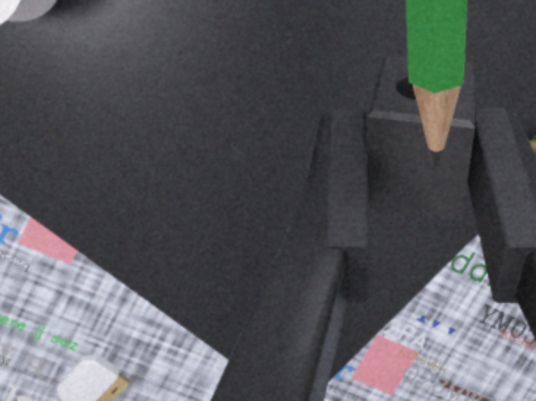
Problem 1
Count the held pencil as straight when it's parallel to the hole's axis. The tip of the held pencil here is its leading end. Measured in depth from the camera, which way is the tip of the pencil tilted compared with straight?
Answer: Away from the camera

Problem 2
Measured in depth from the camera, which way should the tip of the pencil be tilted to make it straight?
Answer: Toward the camera

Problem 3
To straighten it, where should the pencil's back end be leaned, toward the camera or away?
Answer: It should be leaned away from the camera.

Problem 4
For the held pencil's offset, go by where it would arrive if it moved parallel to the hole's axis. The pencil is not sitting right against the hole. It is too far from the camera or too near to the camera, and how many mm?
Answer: Too near to the camera, by 28.7 mm.

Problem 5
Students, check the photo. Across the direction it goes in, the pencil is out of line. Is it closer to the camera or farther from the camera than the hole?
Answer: Closer

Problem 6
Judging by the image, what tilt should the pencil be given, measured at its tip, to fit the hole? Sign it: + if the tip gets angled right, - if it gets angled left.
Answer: -4°

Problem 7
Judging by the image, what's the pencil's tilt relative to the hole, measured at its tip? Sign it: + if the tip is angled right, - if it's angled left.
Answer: 4°

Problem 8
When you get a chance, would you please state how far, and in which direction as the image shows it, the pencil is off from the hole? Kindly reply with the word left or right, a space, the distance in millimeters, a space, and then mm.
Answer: right 4.4 mm

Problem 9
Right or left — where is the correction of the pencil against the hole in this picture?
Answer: Left
